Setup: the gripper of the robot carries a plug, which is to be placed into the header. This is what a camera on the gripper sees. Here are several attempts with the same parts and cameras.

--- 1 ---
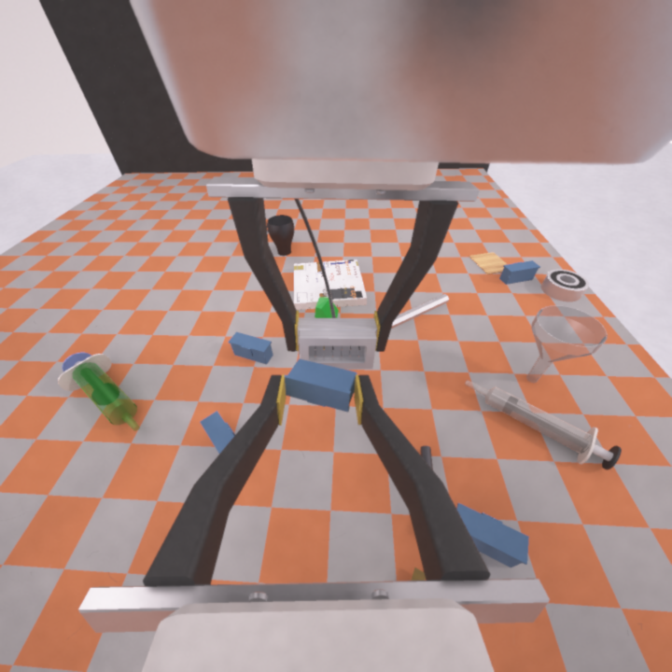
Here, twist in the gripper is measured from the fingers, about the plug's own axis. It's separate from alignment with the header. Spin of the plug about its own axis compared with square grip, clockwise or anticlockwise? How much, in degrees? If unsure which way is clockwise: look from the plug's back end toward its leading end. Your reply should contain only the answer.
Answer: 0 degrees
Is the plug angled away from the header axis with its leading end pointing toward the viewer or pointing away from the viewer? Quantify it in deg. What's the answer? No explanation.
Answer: 2 degrees away
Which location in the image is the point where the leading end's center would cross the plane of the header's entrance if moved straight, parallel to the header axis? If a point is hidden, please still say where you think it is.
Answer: [326, 357]
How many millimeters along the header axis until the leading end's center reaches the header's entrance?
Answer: 16.8 mm

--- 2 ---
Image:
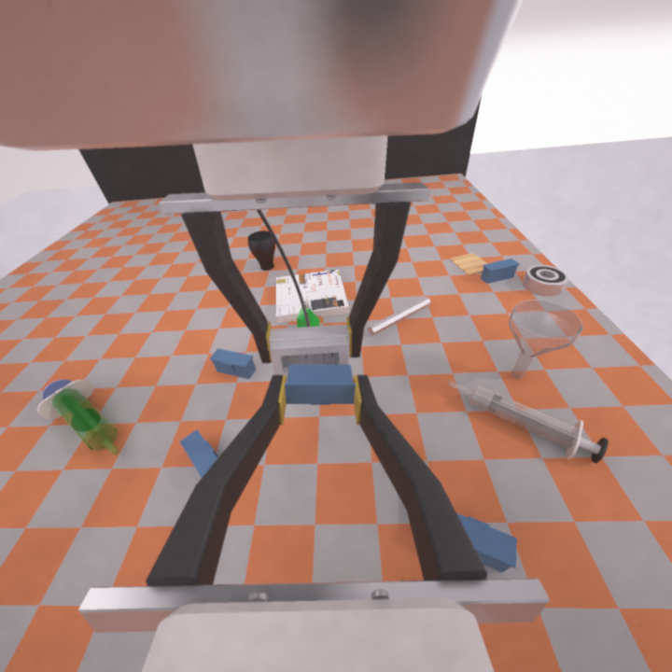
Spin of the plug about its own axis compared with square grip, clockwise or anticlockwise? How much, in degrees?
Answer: 0 degrees
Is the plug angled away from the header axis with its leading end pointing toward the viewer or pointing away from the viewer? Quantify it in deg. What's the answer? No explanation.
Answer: 0 degrees
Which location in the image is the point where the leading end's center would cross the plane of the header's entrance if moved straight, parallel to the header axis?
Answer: [319, 362]
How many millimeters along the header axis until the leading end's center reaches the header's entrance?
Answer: 11.9 mm

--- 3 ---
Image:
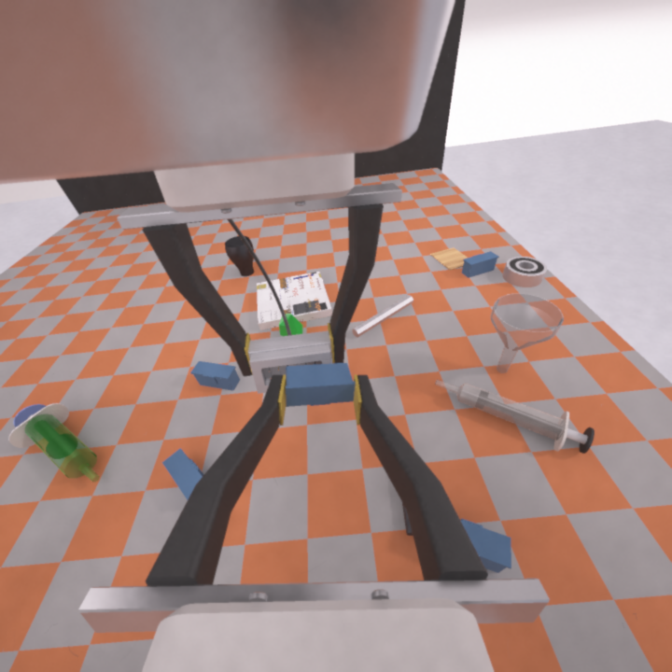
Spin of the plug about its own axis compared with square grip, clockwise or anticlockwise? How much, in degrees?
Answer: 2 degrees clockwise
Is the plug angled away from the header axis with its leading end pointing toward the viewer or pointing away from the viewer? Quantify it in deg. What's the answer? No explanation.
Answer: 3 degrees toward
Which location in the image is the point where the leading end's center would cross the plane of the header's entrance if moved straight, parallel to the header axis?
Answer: [316, 368]
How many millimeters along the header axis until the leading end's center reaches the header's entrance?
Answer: 5.0 mm

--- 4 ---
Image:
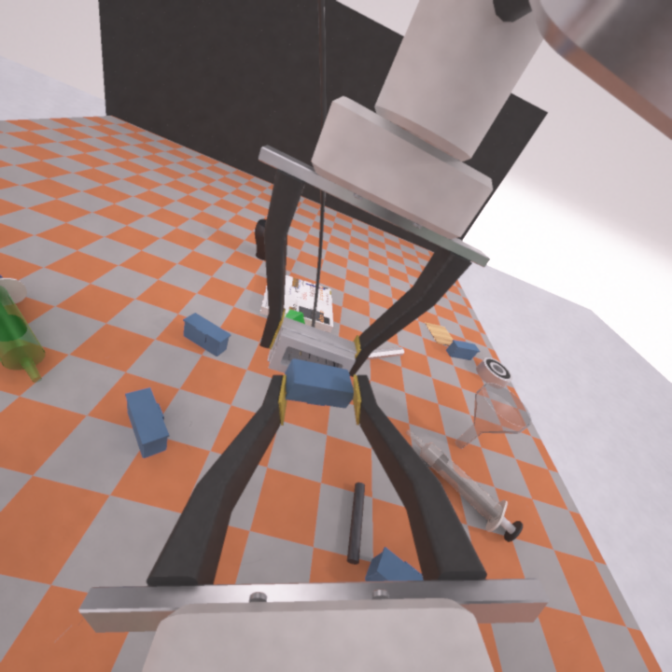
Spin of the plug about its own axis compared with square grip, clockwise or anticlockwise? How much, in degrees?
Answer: 25 degrees clockwise
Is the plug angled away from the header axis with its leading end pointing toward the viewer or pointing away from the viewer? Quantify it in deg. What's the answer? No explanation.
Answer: 13 degrees toward
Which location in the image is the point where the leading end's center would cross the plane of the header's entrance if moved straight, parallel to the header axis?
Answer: [316, 364]
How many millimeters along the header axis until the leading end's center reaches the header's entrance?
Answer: 7.6 mm

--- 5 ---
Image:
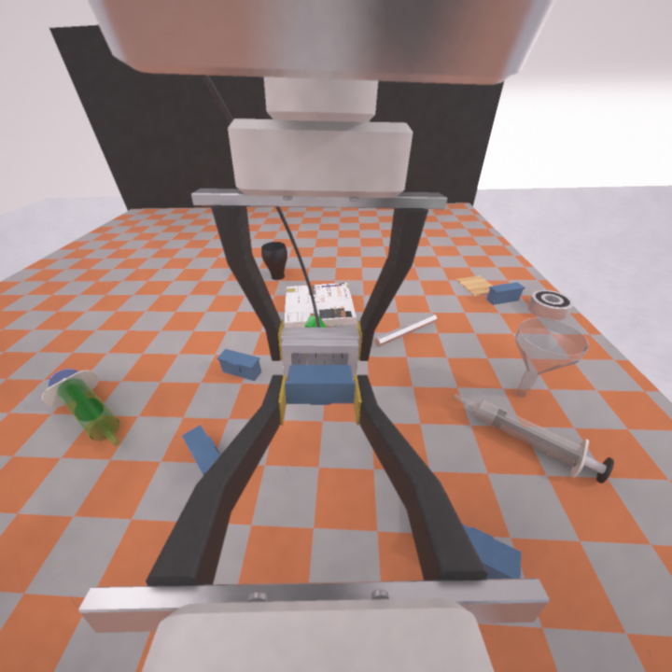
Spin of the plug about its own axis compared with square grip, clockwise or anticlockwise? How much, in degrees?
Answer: 0 degrees
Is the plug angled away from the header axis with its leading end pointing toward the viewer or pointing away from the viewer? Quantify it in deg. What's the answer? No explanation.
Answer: 0 degrees
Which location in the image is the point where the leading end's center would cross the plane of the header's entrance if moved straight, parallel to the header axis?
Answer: [320, 362]
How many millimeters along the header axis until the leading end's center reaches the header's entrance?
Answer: 14.0 mm

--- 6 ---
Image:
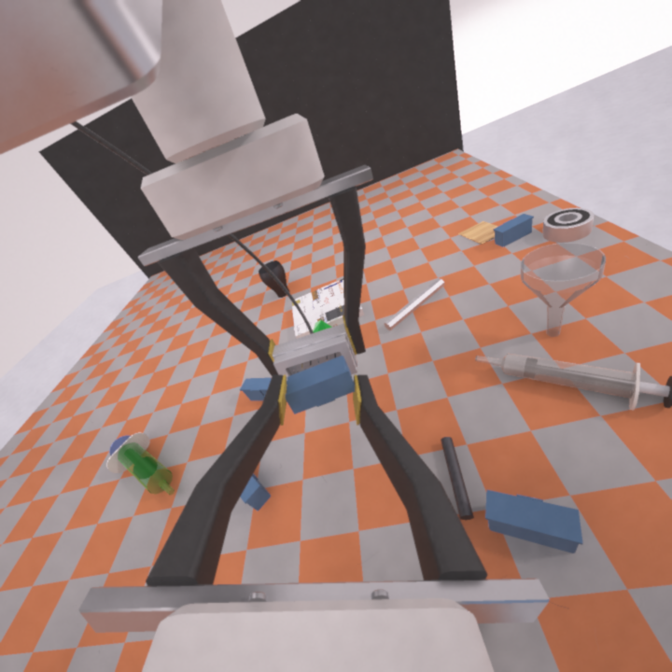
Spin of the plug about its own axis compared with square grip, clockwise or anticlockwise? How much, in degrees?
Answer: 23 degrees anticlockwise
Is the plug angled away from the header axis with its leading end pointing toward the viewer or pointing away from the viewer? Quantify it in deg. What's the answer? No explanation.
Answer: 2 degrees away
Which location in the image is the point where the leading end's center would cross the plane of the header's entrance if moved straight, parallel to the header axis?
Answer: [318, 365]
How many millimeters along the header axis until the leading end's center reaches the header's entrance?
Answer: 11.3 mm

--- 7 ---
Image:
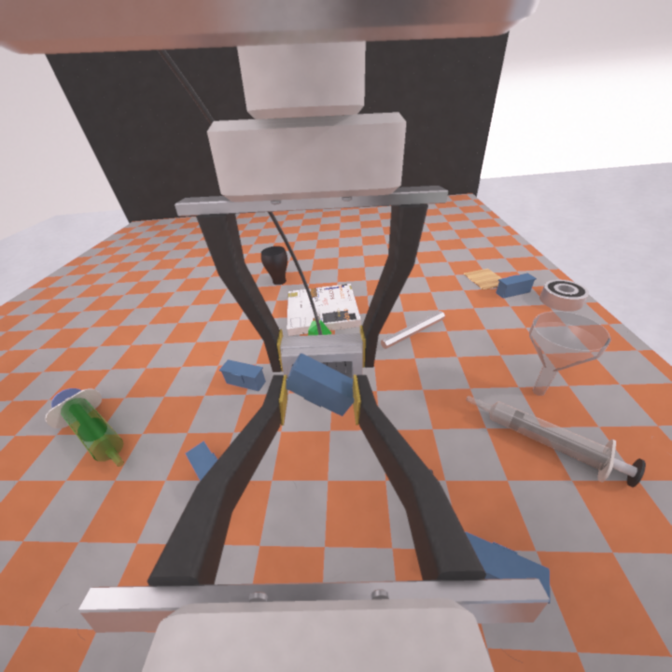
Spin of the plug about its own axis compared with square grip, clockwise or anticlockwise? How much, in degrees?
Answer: 28 degrees clockwise
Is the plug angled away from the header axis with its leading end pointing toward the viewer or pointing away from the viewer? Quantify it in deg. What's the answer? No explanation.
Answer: 1 degree toward
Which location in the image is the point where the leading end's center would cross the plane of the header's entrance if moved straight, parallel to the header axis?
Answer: [322, 371]
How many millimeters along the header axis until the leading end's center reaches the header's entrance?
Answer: 2.5 mm

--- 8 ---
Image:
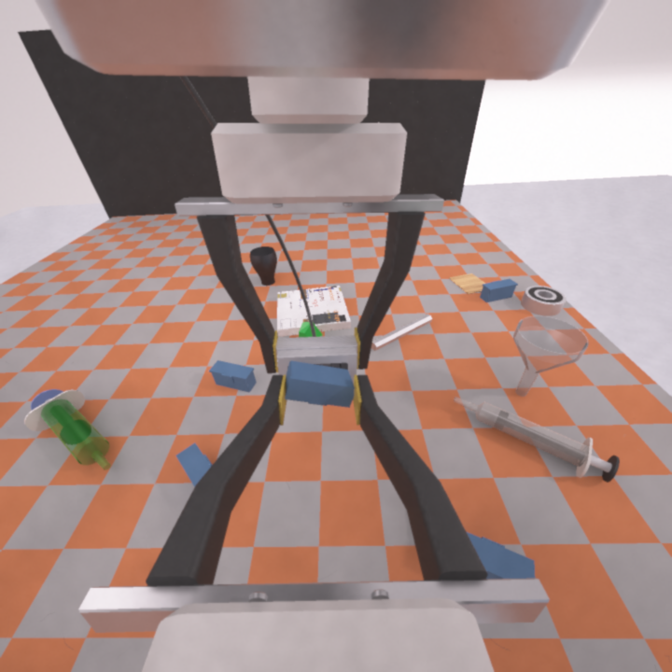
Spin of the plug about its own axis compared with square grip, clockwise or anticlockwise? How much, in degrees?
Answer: 16 degrees clockwise
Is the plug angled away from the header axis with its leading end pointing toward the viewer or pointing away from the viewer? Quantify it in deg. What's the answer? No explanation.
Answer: 0 degrees
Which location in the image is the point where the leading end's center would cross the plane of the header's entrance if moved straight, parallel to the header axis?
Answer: [316, 370]
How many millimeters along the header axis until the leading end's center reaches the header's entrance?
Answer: 4.2 mm
